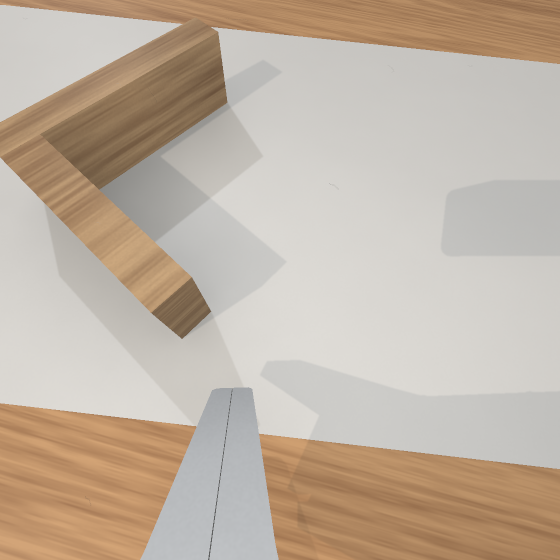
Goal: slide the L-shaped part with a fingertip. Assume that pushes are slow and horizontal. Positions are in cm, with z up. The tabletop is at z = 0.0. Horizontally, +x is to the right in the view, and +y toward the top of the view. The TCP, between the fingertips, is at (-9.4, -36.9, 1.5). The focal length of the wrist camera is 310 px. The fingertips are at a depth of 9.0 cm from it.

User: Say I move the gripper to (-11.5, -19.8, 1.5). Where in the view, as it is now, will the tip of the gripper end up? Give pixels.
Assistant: (210, 30)

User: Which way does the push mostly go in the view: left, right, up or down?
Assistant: up

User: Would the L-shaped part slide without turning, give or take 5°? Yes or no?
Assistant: No
